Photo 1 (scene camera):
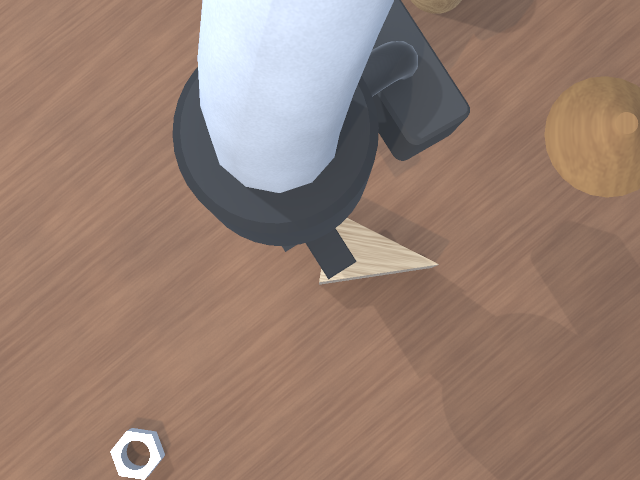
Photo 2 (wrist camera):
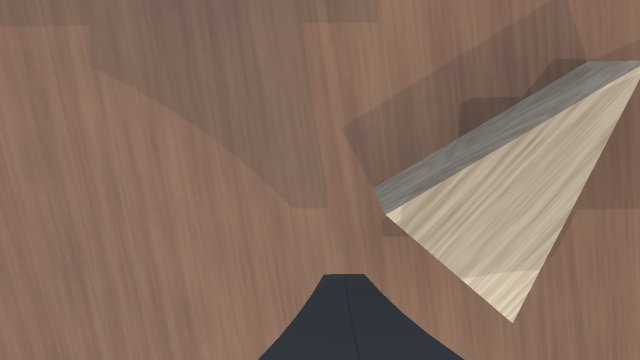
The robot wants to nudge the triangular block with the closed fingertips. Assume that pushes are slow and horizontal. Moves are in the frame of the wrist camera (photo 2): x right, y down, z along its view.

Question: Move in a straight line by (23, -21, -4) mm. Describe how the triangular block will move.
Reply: It slides, and turns clockwise by about 15° (seen from above).

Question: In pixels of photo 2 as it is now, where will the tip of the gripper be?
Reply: (439, 199)

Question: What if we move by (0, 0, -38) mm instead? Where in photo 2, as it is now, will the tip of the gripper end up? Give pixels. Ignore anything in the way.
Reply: (352, 316)

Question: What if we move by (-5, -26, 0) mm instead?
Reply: (325, 175)
